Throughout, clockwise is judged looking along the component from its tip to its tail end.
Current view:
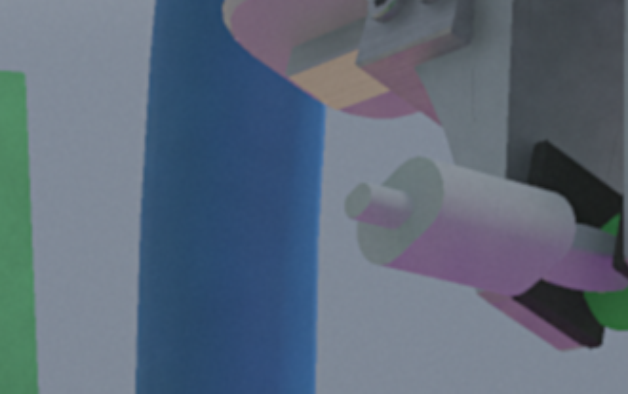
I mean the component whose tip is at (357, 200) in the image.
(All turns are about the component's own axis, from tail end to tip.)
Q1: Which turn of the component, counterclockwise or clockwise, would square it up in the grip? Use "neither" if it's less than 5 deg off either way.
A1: clockwise
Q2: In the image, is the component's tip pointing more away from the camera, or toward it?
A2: toward
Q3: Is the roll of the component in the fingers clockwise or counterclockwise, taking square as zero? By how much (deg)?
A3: counterclockwise, 26.1 deg
